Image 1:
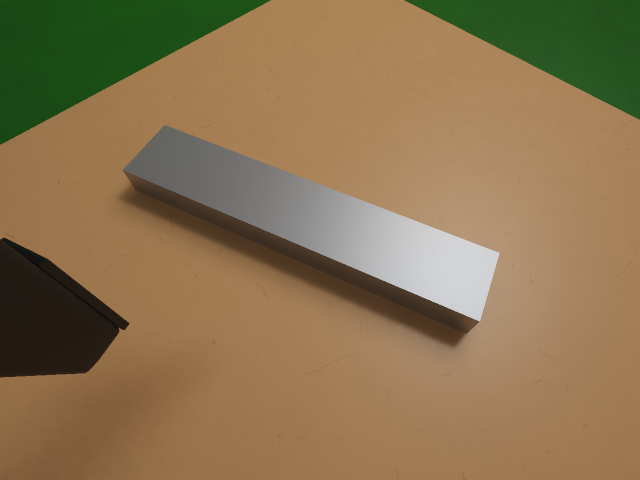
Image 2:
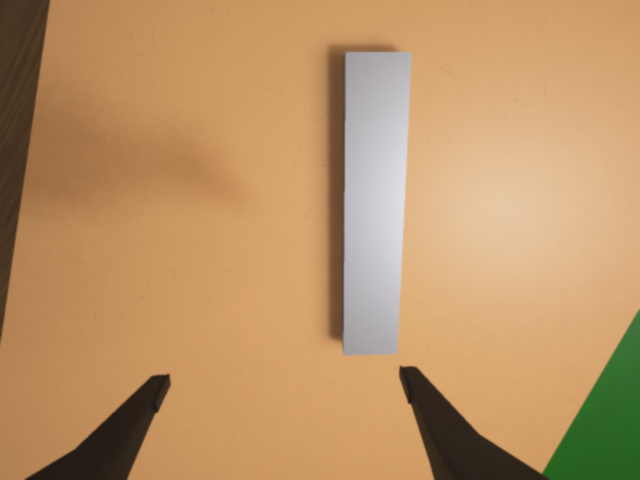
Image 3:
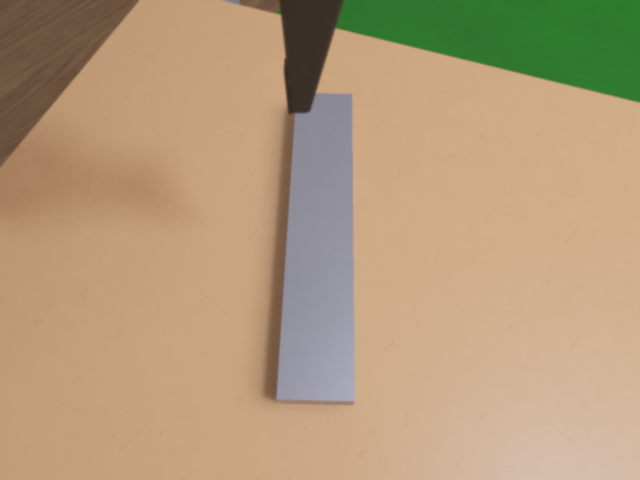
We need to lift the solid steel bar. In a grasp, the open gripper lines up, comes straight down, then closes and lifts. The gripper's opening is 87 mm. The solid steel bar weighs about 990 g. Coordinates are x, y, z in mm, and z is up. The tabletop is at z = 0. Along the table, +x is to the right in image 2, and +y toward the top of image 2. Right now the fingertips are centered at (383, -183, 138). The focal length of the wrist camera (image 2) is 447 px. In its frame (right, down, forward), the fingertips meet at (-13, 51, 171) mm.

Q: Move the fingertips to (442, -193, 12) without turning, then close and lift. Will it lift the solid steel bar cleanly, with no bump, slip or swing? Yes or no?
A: No

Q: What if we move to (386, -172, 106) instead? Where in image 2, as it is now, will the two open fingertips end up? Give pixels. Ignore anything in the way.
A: (196, 313) and (393, 307)

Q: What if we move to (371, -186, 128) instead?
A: (149, 371) and (365, 364)

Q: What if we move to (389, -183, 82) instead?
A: (215, 311) and (388, 306)

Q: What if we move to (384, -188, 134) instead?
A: (177, 383) and (399, 375)

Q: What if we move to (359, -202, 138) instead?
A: (114, 421) and (337, 413)

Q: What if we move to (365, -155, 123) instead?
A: (129, 295) and (350, 288)

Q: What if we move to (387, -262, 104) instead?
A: (213, 473) and (385, 466)
